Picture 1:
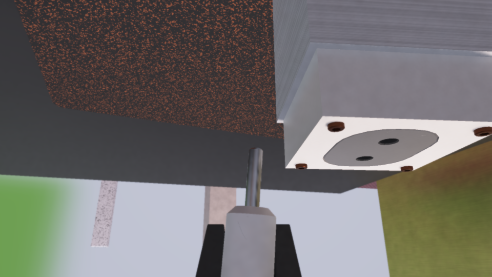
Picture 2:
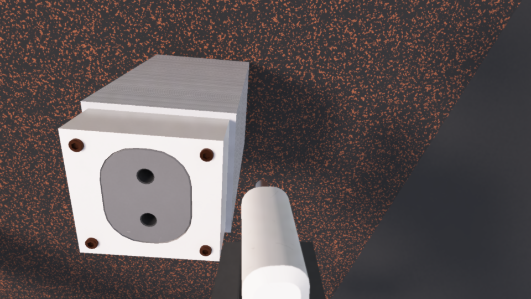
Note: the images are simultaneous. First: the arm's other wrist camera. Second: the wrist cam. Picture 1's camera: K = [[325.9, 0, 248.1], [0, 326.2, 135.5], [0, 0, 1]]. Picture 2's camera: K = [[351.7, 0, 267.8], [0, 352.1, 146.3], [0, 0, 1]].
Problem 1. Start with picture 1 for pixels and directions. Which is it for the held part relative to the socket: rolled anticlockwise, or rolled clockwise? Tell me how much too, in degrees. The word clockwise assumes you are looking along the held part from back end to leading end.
Anticlockwise, 5°
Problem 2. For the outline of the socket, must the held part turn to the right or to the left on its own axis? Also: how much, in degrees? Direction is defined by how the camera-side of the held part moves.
Right, 5°
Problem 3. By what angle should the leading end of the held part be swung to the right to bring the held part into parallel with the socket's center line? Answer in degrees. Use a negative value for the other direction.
-5
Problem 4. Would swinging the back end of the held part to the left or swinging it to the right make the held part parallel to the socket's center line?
Right
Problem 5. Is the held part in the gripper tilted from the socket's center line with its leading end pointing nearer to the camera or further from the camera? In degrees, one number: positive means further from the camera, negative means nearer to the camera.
-2
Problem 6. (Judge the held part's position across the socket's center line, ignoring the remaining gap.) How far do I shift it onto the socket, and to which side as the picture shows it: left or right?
41.0 mm to the right
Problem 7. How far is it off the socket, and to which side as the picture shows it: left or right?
41.0 mm to the left
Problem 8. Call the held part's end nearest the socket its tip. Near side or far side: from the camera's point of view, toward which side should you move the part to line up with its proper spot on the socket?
Far side
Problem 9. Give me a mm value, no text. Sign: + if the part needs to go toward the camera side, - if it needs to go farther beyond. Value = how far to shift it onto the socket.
-11.2
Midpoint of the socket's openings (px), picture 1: [375, 150]
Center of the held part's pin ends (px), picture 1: [255, 156]
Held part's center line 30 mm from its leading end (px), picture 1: [249, 248]
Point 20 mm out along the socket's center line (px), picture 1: [383, 208]
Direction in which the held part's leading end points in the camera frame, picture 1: [0.07, -0.95, 0.31]
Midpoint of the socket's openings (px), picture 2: [147, 198]
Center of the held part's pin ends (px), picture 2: [261, 208]
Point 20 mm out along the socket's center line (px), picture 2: [127, 233]
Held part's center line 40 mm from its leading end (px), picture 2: [270, 290]
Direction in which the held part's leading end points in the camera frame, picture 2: [-0.07, -0.37, 0.93]
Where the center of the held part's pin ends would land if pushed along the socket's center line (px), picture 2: [262, 203]
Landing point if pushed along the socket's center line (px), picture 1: [255, 148]
